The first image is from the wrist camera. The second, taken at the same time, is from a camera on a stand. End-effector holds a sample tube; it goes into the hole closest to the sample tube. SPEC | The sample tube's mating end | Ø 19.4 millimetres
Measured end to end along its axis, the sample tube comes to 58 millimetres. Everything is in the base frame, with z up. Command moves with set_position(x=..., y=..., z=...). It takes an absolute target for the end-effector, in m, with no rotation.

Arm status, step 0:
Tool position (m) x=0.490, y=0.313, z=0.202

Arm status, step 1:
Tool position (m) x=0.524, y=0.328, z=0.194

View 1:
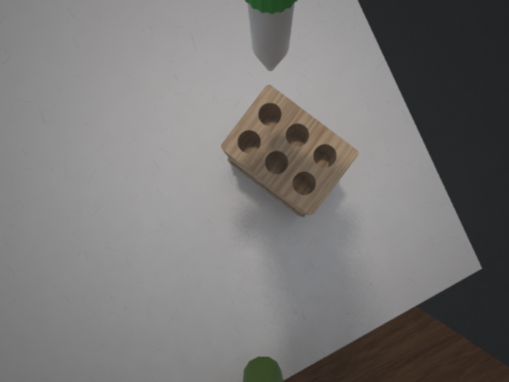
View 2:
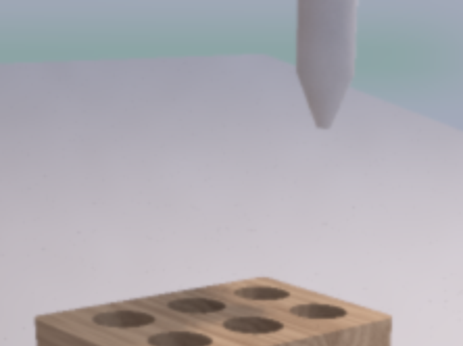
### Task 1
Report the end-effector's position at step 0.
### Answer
x=0.490, y=0.313, z=0.202
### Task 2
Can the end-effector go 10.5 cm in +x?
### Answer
set_position(x=0.629, y=0.328, z=0.194)
